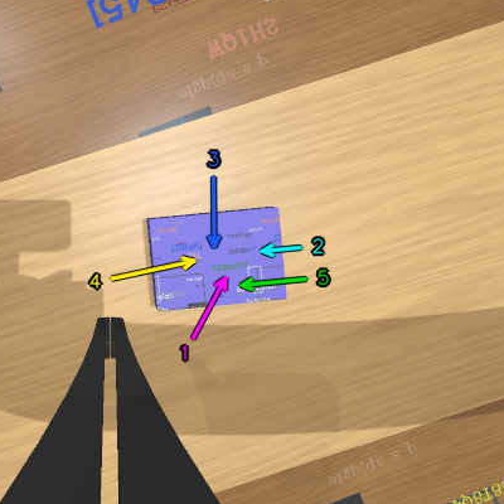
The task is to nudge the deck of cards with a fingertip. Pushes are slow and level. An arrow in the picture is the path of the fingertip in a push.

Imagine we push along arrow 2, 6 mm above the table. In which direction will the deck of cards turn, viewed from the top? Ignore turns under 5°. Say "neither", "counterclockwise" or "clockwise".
neither
